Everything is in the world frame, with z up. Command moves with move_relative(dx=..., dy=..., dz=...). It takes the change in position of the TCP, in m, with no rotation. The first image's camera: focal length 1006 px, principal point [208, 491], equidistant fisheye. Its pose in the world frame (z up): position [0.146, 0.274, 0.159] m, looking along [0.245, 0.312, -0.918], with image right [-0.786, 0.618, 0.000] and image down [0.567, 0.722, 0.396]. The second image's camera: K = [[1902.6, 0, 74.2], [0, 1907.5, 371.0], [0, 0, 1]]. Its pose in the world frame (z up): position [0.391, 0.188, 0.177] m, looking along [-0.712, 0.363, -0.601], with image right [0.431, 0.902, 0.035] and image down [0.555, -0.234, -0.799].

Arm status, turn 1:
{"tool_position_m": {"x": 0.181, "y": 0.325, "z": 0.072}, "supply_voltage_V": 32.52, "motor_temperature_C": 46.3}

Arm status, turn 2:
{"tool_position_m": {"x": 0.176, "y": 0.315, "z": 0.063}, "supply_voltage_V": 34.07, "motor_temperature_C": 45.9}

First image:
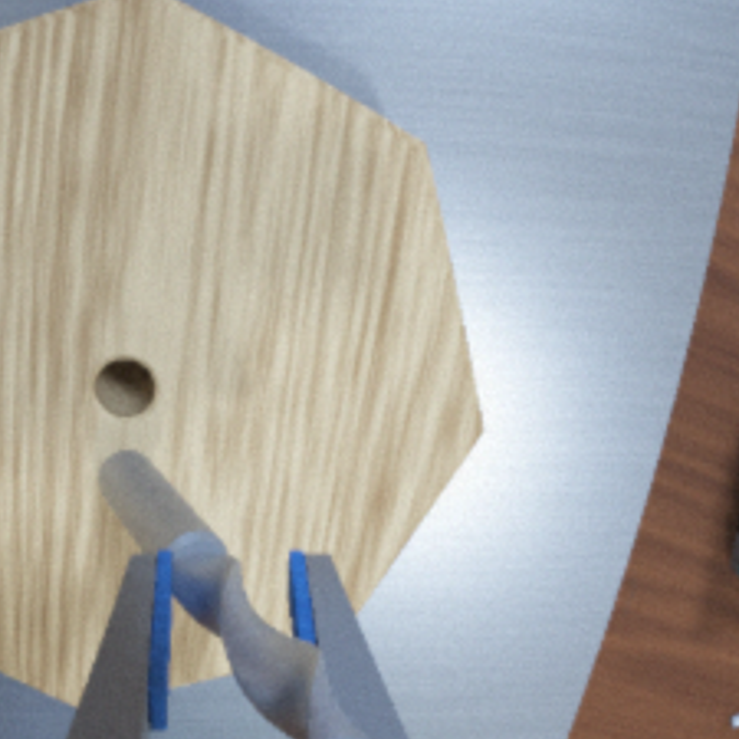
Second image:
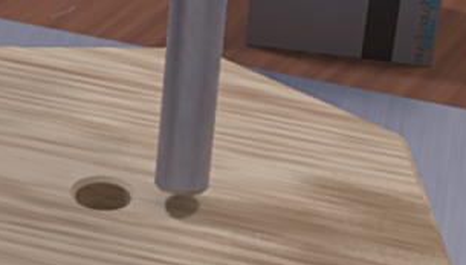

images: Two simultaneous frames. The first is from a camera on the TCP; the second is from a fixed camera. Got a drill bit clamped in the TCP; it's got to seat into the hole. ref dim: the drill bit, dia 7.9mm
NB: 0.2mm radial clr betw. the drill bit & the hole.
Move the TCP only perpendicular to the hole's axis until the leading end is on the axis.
move_relative(dx=-0.007, dy=-0.009, dz=0.000)

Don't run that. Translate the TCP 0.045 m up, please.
move_relative(dx=0.000, dy=0.000, dz=0.045)

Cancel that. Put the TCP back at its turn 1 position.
move_relative(dx=0.005, dy=0.010, dz=0.009)
